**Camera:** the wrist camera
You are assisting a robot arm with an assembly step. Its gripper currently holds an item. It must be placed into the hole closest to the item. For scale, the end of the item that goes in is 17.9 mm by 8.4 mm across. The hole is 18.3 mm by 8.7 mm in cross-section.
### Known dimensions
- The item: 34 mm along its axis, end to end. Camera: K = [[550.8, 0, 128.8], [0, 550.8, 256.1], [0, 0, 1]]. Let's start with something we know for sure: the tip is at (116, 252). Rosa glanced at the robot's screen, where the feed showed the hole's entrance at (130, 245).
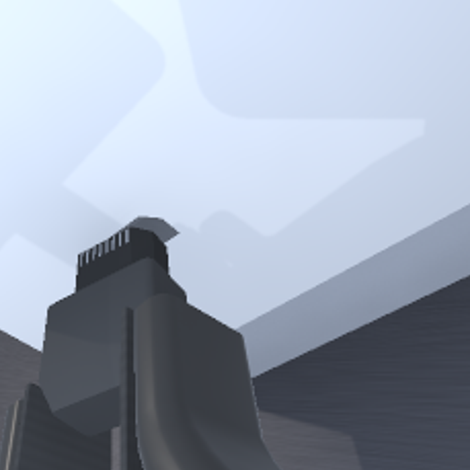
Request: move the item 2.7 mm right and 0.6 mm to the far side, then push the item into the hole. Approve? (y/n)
No. Turn the item 9° counterclockwise, as seen from its tail end. Then make that move, and slide it straight in.
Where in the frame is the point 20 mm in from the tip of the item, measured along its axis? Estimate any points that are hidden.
(115, 334)
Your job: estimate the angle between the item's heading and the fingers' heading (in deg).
0
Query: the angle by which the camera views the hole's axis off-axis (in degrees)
43
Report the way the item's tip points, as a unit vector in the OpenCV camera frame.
[0.00, -0.70, 0.71]
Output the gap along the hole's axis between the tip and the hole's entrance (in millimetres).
2.9
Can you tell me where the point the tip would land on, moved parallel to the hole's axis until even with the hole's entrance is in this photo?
(117, 242)
